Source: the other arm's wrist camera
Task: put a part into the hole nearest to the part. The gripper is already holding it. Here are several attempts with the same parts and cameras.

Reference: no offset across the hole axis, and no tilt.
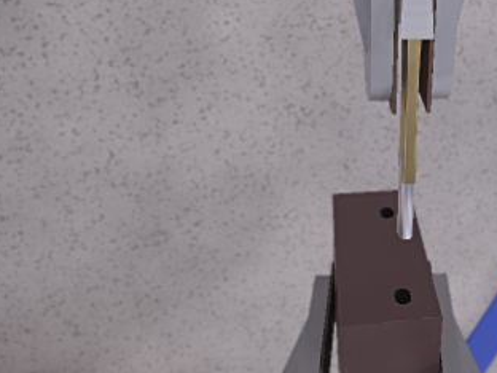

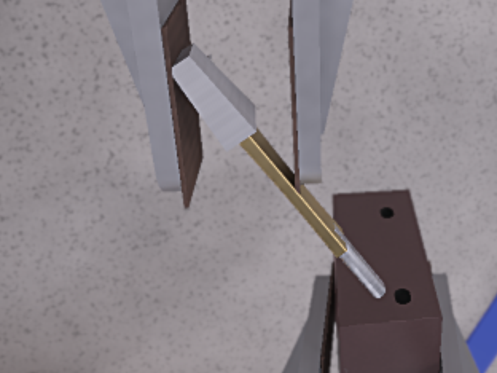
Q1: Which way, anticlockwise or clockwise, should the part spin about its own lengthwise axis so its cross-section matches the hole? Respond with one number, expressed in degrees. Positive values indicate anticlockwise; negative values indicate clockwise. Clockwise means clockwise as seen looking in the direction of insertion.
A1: -6
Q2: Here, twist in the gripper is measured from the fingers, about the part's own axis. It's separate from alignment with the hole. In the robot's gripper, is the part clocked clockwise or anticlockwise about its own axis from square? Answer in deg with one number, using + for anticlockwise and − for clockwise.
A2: 6

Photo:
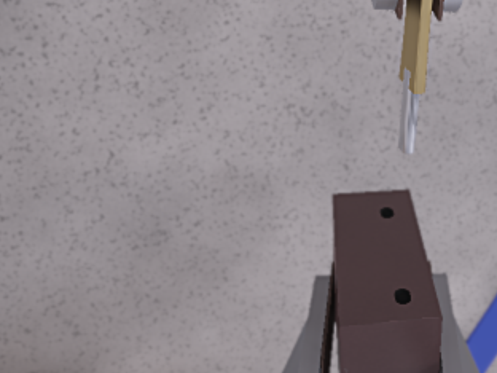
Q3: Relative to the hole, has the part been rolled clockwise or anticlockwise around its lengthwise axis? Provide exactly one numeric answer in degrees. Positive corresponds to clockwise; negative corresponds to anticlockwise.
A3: -15

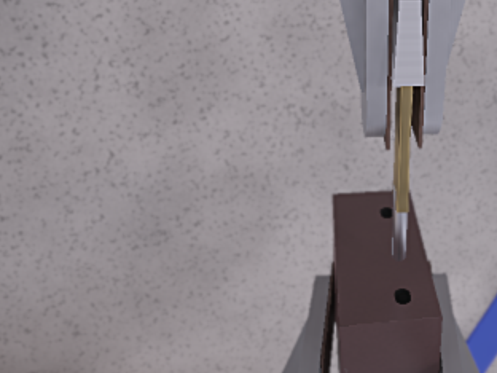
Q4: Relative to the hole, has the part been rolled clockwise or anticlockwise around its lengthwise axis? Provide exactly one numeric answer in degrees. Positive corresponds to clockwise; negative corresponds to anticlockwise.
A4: 0
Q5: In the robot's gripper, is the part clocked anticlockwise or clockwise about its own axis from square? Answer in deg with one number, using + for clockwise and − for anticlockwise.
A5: 0

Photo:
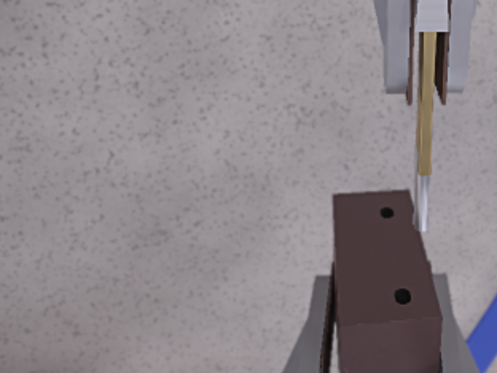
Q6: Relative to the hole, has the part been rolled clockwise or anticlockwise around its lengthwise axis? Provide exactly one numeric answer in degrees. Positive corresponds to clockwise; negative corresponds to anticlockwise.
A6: 3
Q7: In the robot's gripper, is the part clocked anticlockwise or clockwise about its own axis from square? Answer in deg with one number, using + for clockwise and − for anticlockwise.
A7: 0

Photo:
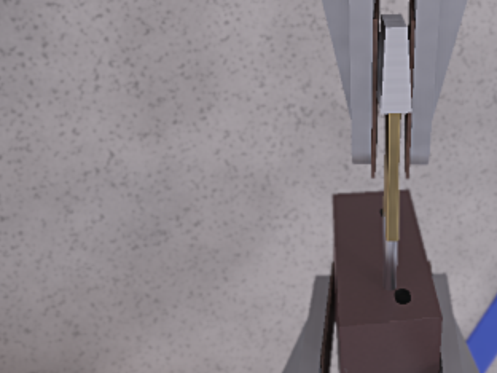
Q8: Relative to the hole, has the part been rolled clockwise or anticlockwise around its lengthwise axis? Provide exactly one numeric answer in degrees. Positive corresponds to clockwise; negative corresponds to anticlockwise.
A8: 0
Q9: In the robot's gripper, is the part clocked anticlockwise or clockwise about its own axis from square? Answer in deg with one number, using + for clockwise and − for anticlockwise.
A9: -7

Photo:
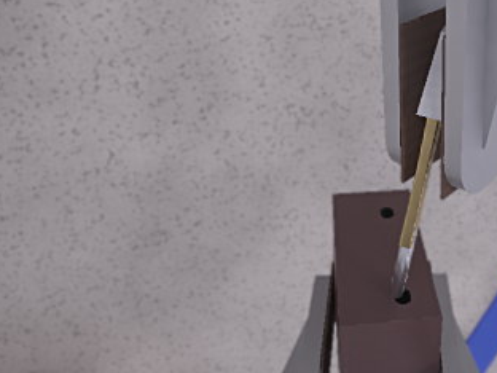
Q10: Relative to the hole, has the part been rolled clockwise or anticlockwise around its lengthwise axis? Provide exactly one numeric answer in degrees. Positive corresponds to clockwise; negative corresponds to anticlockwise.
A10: 21
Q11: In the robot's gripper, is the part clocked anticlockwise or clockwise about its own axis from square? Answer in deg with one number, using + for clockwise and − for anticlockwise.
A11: -26
